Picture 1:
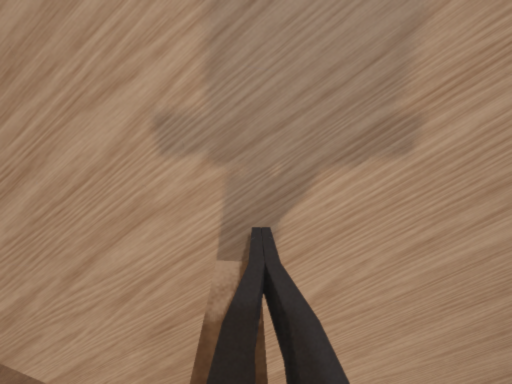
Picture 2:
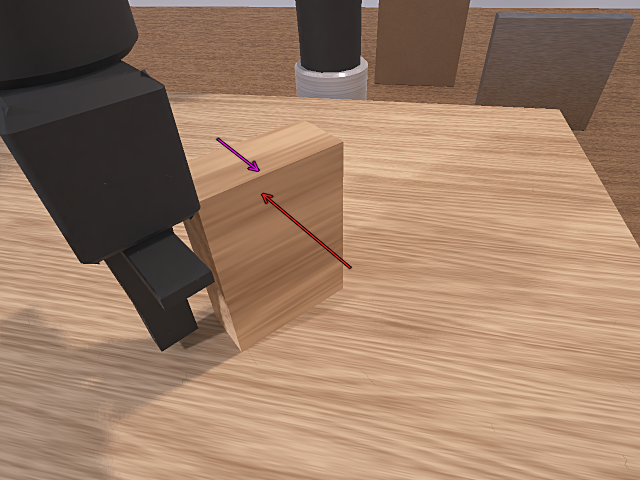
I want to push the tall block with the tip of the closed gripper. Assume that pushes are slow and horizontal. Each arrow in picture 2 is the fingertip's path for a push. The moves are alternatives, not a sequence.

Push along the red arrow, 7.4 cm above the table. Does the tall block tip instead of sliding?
Yes.

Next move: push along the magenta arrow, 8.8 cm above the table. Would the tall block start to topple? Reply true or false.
true
